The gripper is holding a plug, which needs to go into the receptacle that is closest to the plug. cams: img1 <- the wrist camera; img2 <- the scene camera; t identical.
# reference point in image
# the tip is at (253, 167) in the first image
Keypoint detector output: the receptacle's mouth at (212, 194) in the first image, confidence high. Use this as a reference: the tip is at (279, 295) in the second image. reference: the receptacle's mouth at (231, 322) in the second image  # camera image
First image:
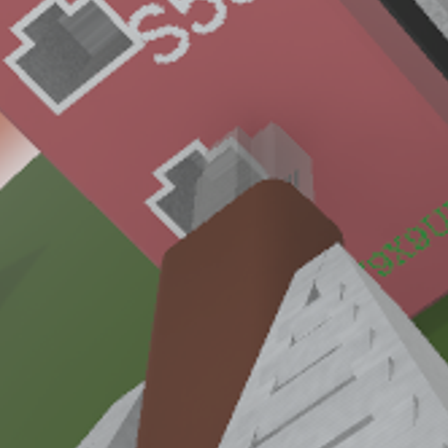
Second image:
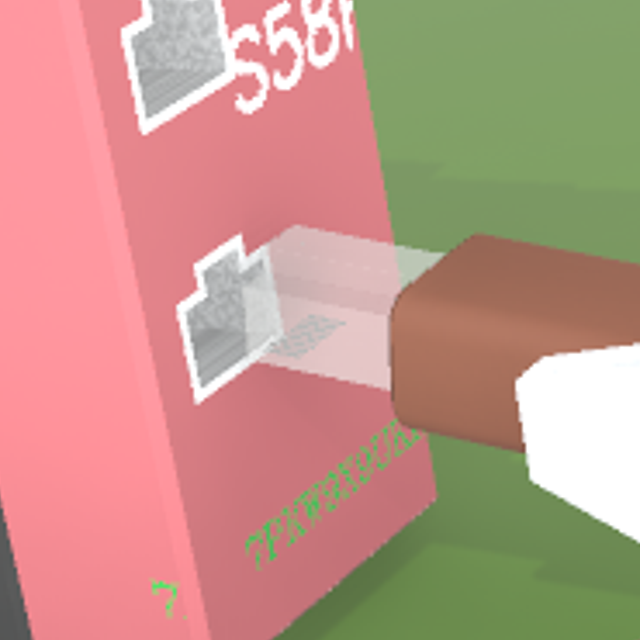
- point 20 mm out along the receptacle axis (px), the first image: (182, 295)
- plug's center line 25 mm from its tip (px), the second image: (545, 350)
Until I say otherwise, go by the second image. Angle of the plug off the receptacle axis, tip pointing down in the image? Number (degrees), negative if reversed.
-7.0
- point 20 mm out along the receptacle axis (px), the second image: (439, 337)
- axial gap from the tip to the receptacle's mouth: 0.6 mm
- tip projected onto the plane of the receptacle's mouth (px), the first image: (254, 165)
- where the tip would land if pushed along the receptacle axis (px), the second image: (273, 295)
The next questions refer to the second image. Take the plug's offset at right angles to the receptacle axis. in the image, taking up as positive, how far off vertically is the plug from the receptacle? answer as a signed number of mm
+2.5 mm
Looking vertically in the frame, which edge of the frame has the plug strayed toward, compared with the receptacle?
The top edge
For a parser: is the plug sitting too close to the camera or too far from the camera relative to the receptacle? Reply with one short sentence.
It is too far from the camera.
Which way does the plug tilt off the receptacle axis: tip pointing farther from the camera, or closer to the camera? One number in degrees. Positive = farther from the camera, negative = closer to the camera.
-4.1
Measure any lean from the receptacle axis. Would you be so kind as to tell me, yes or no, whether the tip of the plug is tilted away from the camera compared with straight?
No
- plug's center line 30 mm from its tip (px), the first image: (251, 356)
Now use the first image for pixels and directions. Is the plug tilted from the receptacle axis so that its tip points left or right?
left
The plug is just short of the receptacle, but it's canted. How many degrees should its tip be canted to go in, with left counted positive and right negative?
-7.0°
